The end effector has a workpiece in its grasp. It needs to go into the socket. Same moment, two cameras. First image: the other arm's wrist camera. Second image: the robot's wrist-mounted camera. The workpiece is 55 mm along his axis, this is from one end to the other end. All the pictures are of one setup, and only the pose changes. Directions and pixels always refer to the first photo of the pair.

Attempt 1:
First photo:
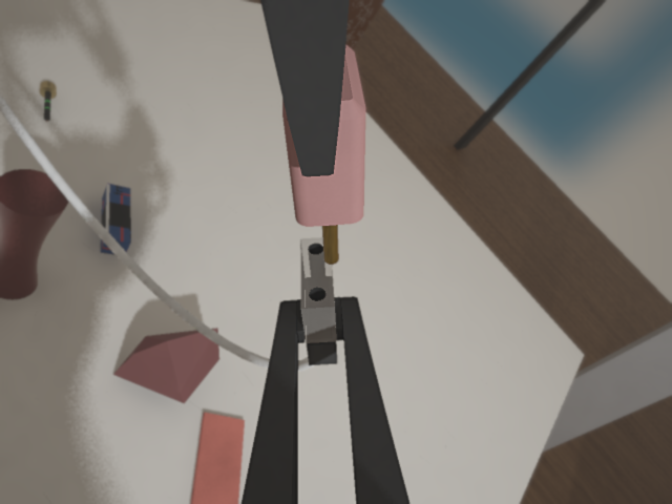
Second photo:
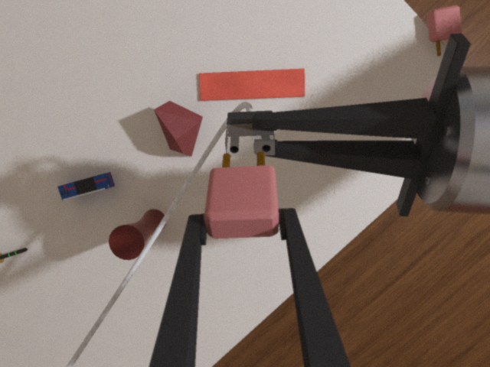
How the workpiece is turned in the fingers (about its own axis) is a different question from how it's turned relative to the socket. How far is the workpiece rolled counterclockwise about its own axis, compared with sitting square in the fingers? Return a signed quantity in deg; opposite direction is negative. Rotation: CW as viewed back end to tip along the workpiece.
1
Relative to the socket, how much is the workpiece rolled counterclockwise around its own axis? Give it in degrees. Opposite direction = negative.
1
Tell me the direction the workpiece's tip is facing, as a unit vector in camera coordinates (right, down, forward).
[0.03, 0.67, 0.74]

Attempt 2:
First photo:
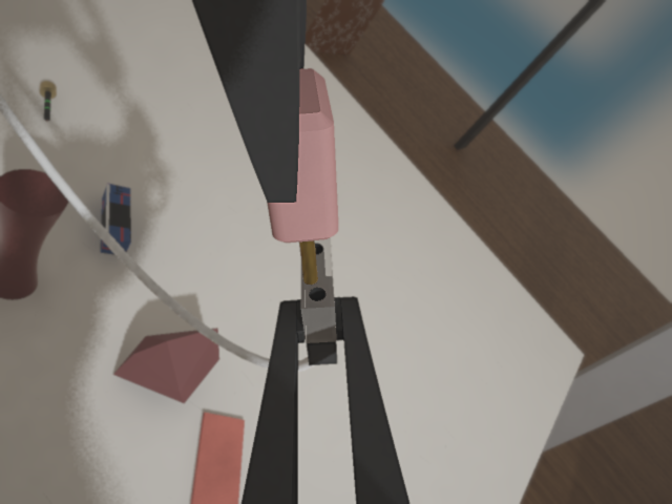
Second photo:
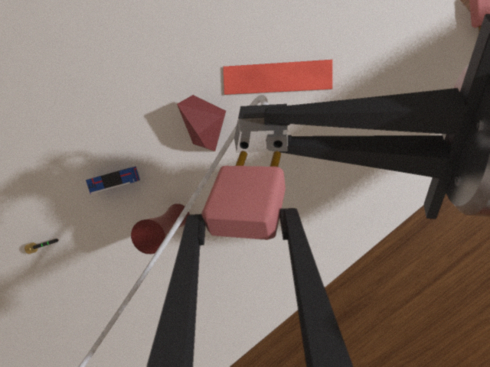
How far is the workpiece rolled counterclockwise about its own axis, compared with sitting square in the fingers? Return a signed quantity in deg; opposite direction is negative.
6
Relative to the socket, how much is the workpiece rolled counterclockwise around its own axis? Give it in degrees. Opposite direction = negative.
3
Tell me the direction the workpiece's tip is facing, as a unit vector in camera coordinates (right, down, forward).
[0.04, 0.76, 0.65]

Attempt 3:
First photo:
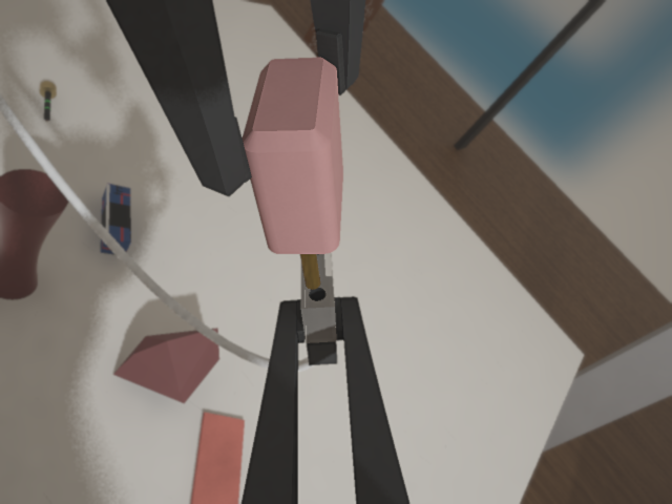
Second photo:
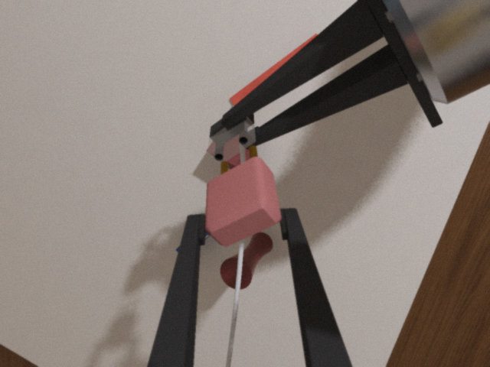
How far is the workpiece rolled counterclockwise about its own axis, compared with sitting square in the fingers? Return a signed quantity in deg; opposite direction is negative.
29
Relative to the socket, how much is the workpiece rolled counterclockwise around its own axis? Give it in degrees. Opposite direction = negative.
-6
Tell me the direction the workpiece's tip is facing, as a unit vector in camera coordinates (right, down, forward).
[0.06, 0.65, 0.76]
